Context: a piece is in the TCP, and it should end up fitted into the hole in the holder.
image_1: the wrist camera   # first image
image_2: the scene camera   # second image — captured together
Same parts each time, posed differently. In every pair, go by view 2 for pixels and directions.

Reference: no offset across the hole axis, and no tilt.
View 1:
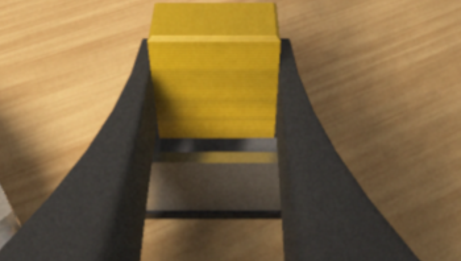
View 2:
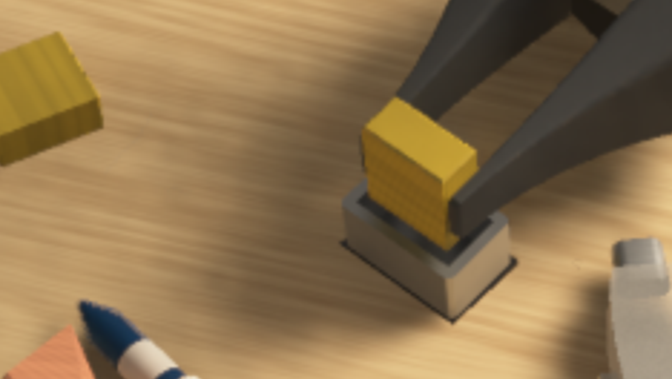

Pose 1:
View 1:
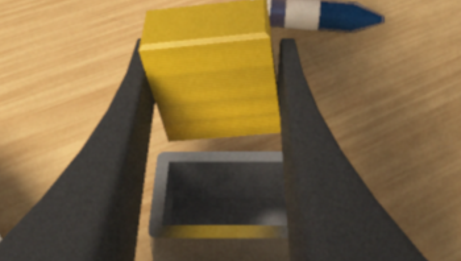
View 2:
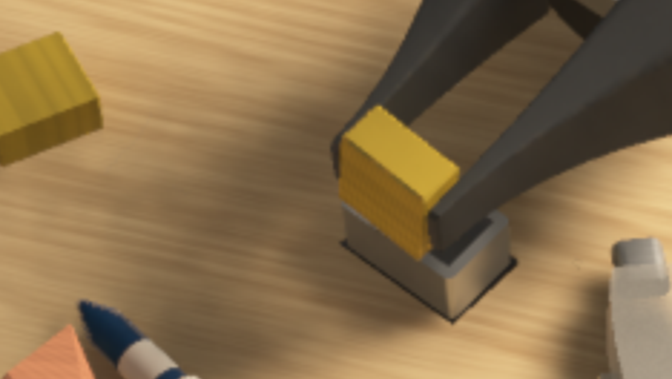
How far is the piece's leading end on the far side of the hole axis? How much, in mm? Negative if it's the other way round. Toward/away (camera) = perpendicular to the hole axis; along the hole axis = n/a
-8.5

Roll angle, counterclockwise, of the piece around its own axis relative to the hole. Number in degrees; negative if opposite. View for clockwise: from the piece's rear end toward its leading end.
0.0

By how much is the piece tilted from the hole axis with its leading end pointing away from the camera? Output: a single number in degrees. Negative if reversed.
5.6

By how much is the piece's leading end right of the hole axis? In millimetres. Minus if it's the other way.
-6.9

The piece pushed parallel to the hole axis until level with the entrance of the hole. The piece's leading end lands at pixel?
(398, 243)

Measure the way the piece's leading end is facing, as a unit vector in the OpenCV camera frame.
[-0.06, 0.45, 0.89]

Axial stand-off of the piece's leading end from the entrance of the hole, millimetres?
12.2 mm

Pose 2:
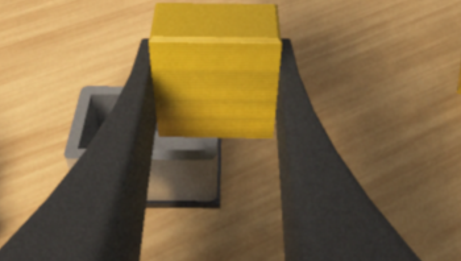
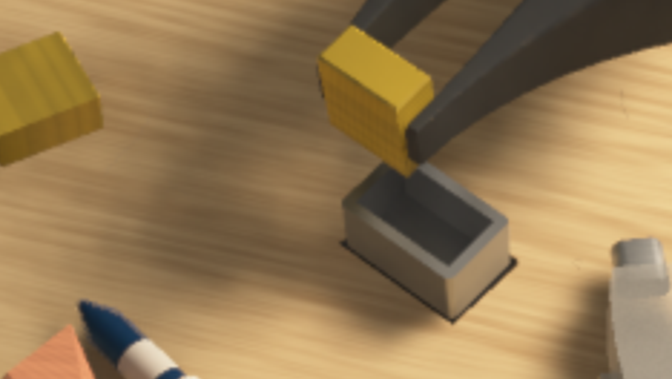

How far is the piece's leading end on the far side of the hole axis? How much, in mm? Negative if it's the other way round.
16.8

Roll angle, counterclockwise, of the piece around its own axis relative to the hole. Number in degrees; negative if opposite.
0.0

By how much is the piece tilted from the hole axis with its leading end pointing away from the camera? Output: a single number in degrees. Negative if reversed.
1.9

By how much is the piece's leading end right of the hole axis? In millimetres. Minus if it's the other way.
-7.6

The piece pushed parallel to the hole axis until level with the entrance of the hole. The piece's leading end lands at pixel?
(387, 157)

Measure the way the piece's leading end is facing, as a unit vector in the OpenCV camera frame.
[0.07, 0.49, 0.87]

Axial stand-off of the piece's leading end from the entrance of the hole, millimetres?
8.6 mm

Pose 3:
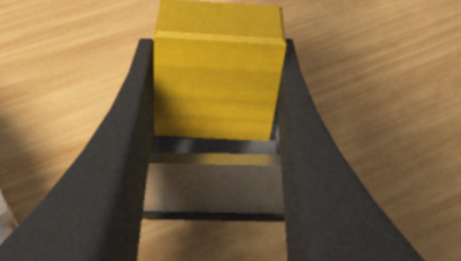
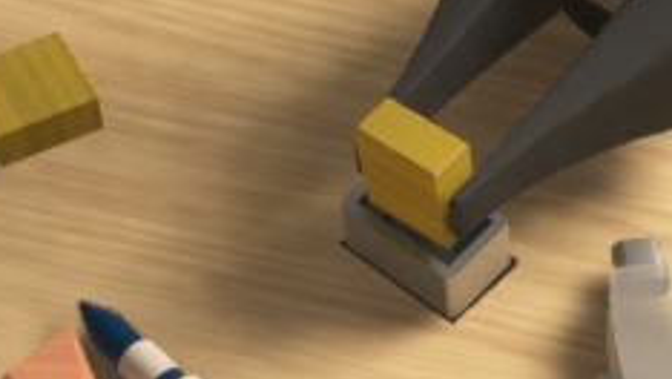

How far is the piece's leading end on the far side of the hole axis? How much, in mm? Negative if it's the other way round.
-0.5

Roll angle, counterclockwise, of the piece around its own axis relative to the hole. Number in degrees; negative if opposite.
1.2

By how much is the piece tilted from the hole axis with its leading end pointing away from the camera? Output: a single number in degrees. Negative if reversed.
-2.9

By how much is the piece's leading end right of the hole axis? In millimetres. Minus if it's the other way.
0.1

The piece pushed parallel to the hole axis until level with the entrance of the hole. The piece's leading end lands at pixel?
(425, 213)

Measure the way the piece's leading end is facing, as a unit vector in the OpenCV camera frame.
[0.11, 0.56, 0.82]

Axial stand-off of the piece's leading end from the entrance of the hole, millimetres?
1.1 mm
